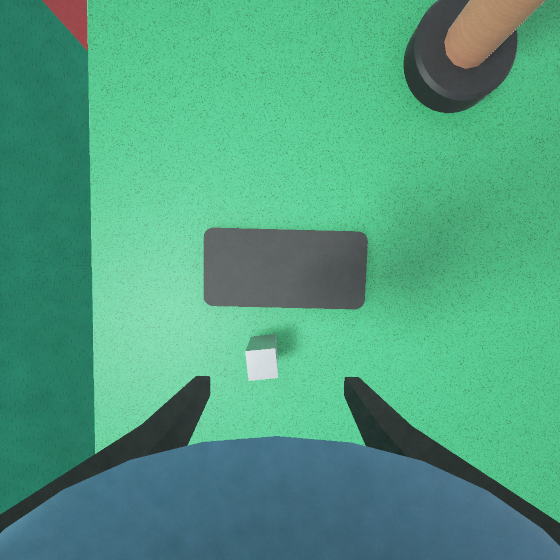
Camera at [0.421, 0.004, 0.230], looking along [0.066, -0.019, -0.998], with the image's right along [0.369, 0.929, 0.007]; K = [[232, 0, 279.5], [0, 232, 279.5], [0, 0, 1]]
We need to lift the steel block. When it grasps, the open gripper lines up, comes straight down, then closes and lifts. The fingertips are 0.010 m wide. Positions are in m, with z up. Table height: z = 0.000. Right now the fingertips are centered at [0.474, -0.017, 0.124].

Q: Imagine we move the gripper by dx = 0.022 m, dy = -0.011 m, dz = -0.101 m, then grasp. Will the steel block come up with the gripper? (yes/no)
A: yes

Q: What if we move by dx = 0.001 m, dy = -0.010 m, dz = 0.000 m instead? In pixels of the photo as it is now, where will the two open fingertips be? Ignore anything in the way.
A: [191, 395] and [324, 396]

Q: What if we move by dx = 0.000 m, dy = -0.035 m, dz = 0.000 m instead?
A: [142, 411] and [275, 411]

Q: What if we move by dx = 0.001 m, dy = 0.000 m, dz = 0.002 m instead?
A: [210, 390] and [346, 391]

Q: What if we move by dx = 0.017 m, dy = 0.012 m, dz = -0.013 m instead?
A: [250, 392] and [368, 393]

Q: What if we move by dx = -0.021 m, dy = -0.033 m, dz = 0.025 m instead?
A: [83, 402] and [258, 402]

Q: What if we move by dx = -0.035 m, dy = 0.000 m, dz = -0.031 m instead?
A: [203, 305] and [309, 306]

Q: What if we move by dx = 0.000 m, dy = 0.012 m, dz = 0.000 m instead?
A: [233, 376] and [367, 376]
